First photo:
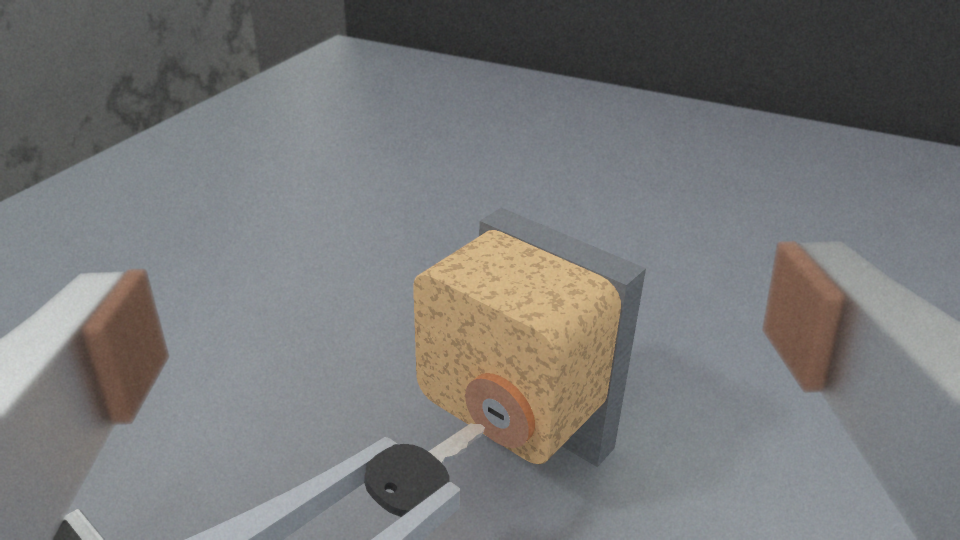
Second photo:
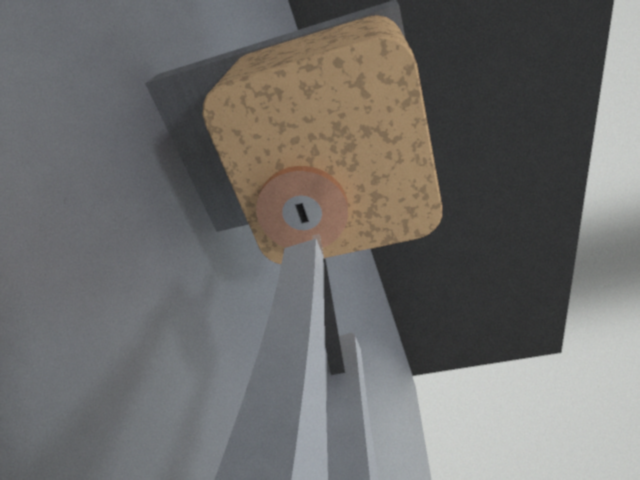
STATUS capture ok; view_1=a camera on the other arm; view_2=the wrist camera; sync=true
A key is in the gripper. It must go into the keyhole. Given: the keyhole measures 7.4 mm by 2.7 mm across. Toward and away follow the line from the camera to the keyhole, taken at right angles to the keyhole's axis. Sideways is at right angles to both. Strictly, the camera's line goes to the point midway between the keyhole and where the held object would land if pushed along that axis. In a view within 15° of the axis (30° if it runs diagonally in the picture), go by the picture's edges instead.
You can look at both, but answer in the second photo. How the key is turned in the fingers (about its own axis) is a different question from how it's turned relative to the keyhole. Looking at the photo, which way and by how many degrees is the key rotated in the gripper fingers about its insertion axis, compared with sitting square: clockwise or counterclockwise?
clockwise, 11°
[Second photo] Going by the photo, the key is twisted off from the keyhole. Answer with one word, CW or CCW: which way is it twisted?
CW
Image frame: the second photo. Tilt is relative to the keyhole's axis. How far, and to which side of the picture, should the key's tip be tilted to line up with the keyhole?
7° to the right
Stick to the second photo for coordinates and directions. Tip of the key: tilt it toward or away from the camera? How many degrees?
Toward, 5°
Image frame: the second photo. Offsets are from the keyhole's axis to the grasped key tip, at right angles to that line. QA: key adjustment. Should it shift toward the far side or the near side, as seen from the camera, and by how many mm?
Near side, 1.2 mm
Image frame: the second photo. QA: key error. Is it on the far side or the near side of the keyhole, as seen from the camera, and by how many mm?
Far side, 1.2 mm
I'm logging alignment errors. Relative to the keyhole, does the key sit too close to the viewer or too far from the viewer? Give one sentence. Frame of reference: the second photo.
It sits too far from the viewer.
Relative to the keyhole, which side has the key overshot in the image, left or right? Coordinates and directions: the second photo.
Right
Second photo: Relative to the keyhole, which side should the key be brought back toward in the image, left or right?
Left
